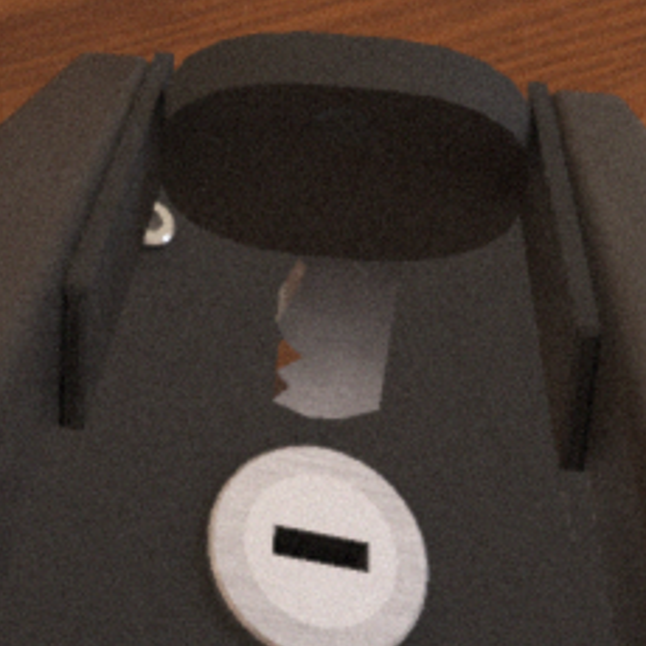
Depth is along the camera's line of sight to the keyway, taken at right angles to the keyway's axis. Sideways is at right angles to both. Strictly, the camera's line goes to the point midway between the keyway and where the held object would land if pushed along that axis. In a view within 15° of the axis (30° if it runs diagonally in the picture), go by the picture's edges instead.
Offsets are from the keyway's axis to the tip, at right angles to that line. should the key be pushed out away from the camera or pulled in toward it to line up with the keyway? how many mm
pushed out away from the camera, 4.1 mm
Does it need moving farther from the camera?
Yes.
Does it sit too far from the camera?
No.
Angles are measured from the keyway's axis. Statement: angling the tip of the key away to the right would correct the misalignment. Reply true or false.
false
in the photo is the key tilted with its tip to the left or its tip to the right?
right
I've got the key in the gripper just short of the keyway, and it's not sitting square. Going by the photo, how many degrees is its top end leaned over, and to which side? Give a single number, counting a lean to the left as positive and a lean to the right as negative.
8°
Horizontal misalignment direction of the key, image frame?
left
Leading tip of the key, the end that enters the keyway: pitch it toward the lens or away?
Toward the lens
